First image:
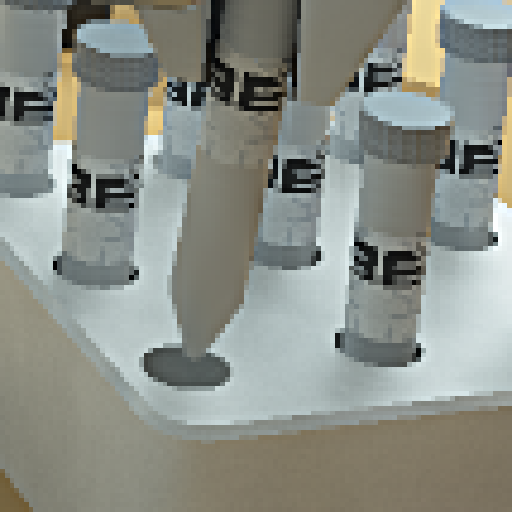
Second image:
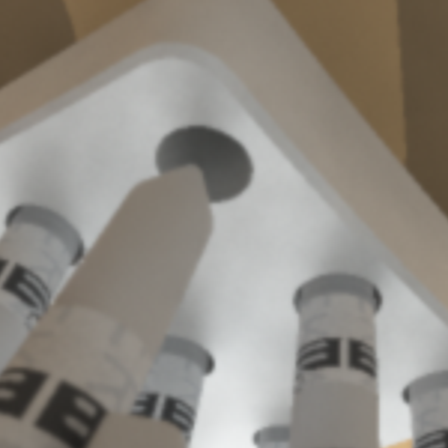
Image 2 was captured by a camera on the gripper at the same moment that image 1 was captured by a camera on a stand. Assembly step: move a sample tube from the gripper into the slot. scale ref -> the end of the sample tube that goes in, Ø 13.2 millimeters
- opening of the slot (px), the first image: (185, 367)
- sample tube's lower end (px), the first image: (194, 354)
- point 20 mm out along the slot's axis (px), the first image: (197, 261)
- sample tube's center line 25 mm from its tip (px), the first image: (219, 226)
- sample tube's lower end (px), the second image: (192, 173)
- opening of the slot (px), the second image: (203, 165)
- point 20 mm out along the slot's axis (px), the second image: (178, 244)
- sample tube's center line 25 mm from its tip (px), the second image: (138, 269)
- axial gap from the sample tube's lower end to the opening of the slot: 3.0 mm
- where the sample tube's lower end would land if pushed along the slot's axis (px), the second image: (195, 162)
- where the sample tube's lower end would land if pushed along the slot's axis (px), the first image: (192, 370)
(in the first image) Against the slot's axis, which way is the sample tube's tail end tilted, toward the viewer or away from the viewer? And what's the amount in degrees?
4 degrees toward
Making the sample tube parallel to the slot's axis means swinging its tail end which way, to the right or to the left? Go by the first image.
left
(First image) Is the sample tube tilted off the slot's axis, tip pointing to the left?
yes
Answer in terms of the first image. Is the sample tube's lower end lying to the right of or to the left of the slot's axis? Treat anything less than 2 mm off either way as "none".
none
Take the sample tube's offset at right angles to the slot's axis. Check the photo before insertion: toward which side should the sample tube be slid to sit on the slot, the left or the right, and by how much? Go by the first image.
The left, 1.2 mm
